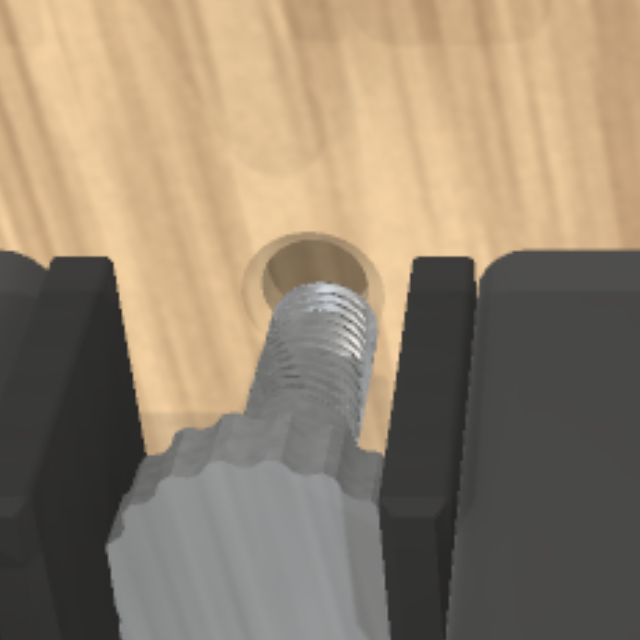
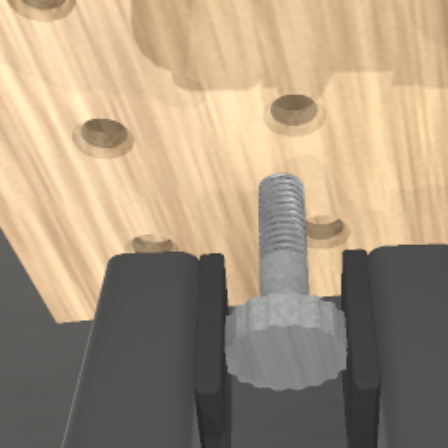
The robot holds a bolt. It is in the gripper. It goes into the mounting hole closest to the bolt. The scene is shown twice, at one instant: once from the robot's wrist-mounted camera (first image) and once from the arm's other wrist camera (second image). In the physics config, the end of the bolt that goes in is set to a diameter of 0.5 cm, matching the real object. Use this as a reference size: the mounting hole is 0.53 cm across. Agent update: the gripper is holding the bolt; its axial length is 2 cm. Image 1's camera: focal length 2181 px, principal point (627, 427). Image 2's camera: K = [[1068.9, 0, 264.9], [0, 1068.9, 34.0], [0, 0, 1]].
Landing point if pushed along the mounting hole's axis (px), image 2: (280, 131)
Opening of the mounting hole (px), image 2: (294, 116)
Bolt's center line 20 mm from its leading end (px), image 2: (286, 356)
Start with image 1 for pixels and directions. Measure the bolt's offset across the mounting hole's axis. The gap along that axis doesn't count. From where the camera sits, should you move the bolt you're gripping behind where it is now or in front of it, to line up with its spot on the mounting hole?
Behind
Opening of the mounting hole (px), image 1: (313, 295)
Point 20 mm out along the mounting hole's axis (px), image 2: (297, 269)
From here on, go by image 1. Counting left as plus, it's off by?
-0.9 mm
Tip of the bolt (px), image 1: (325, 326)
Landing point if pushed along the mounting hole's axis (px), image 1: (341, 248)
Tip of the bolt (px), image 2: (281, 186)
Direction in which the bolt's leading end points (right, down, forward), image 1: [0.00, -0.53, 0.85]
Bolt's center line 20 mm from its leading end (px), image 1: (263, 588)
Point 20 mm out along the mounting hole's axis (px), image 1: (262, 528)
